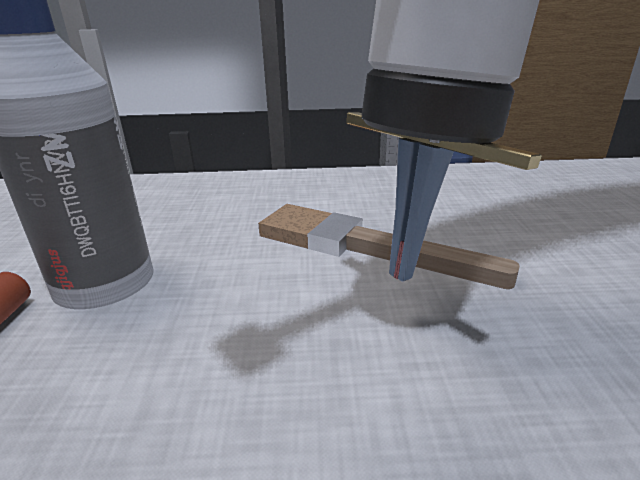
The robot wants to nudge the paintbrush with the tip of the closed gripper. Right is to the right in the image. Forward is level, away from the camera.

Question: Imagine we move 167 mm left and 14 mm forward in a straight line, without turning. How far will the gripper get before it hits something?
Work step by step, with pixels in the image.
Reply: Path of the gripper's tip: (400, 277) to (111, 269)
Height above the table: 28 mm to 28 mm
After 136 mm, the body of the gripper hits the bottle at (114, 123).
Answer: About 136 mm
